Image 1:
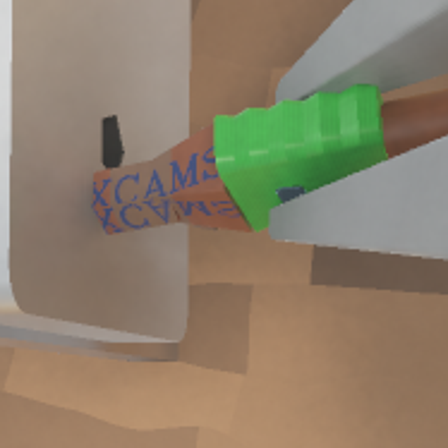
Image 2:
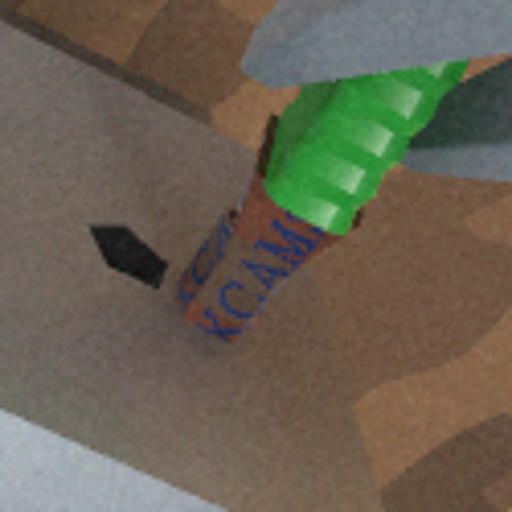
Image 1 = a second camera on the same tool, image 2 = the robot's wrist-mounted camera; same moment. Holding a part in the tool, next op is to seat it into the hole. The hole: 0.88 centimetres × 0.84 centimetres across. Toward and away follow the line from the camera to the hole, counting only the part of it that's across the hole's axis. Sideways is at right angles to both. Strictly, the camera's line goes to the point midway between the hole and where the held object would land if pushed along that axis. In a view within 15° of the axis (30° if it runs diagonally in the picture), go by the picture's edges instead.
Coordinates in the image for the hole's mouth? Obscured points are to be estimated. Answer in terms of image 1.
(112, 146)

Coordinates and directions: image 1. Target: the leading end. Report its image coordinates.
(102, 202)

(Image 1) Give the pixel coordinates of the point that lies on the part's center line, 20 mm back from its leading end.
(258, 172)

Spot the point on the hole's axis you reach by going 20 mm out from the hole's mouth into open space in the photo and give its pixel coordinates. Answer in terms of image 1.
(264, 128)

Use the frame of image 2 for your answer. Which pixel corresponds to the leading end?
(210, 313)

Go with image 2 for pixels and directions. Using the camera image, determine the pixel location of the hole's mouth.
(129, 253)

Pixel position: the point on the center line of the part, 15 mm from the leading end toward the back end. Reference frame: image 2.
(297, 191)

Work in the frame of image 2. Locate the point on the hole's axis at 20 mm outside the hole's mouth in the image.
(257, 91)

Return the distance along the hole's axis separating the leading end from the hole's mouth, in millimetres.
0.5 mm

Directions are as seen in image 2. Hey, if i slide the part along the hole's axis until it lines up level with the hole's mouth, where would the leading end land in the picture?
(207, 317)

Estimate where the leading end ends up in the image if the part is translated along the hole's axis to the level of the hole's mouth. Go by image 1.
(99, 202)

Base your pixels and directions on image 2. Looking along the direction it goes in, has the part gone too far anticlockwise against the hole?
No

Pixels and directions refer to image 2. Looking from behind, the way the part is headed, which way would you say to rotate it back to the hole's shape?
Counterclockwise.

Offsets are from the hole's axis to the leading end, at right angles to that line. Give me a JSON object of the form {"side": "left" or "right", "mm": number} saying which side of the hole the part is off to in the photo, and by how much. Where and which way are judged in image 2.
{"side": "right", "mm": 9.6}

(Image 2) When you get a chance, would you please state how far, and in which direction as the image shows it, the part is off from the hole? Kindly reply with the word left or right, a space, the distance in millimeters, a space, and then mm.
right 9.6 mm
